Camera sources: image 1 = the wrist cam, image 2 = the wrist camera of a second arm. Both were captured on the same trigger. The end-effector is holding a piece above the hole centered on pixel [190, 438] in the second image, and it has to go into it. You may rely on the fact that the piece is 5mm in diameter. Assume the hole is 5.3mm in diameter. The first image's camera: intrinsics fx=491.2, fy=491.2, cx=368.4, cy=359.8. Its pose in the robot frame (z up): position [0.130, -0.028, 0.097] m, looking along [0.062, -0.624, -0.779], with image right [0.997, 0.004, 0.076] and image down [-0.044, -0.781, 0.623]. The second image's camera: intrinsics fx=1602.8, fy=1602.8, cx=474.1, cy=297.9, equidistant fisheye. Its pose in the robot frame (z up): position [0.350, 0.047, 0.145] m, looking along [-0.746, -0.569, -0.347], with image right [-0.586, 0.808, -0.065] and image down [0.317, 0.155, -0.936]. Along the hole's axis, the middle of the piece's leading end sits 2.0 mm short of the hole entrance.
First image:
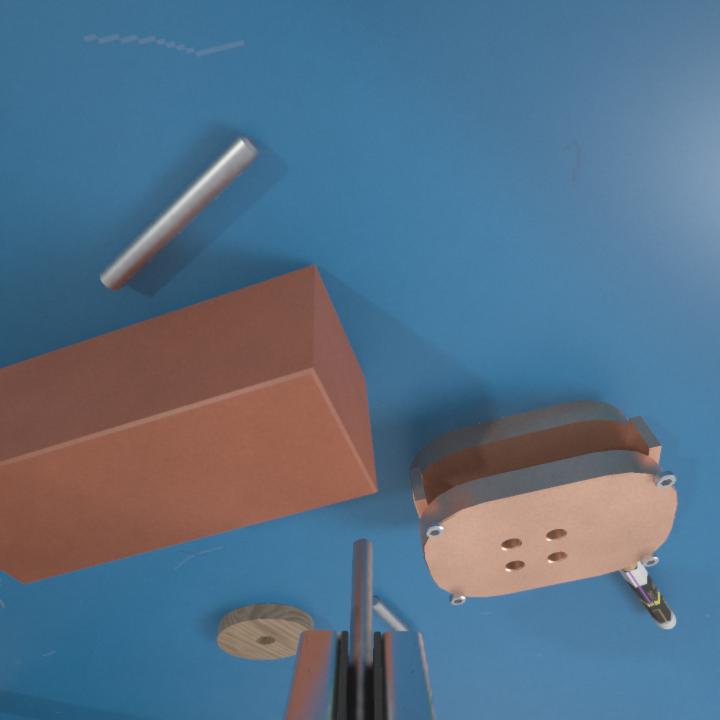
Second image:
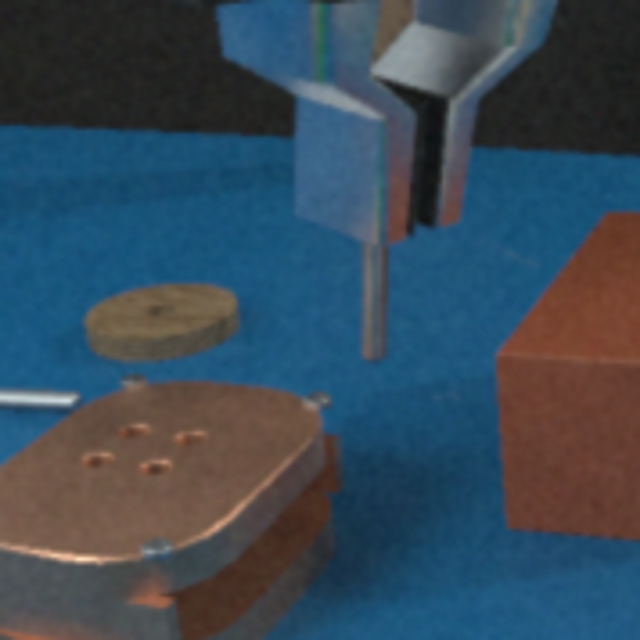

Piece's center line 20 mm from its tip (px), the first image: (361, 621)
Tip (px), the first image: (362, 542)
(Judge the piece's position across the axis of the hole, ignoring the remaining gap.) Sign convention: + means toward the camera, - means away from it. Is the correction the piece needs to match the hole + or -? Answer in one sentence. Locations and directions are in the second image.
The correction is +.
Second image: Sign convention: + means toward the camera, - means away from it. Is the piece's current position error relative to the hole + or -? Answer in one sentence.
The error is -.
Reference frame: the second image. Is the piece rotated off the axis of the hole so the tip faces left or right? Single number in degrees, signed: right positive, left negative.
-5
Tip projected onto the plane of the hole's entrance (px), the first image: (362, 535)
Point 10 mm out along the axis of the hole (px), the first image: (522, 579)
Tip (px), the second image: (374, 358)
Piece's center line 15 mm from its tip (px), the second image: (374, 284)
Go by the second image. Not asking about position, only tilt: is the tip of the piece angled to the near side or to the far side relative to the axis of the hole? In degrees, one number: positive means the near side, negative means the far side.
+1
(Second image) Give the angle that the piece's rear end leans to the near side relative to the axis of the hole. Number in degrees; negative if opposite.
-1
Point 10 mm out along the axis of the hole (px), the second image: (183, 387)
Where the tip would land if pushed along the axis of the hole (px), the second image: (375, 368)
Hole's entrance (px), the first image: (511, 544)
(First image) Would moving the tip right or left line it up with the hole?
Right
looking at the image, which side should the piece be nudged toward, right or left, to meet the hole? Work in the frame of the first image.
right
